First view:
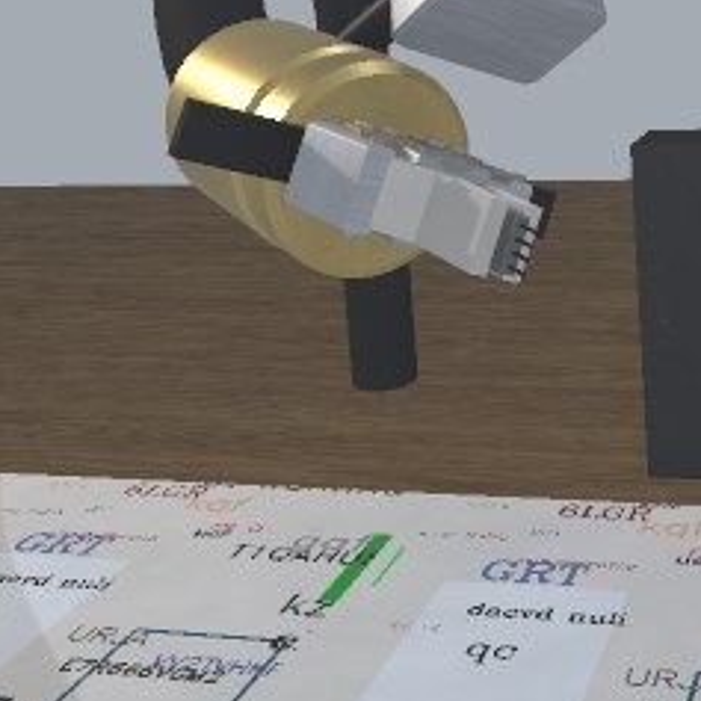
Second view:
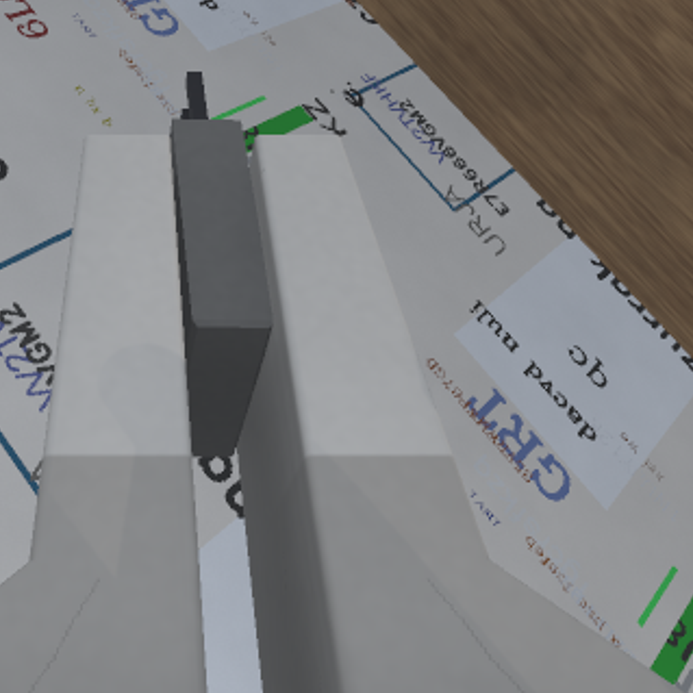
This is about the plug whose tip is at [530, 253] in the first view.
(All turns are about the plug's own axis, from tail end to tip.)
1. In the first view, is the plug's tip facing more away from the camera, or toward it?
Toward

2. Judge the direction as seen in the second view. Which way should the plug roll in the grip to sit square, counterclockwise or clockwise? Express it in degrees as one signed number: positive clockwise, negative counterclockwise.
-2

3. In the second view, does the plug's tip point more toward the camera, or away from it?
Away

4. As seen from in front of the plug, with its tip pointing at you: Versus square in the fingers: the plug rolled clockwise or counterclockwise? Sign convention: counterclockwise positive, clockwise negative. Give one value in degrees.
+2
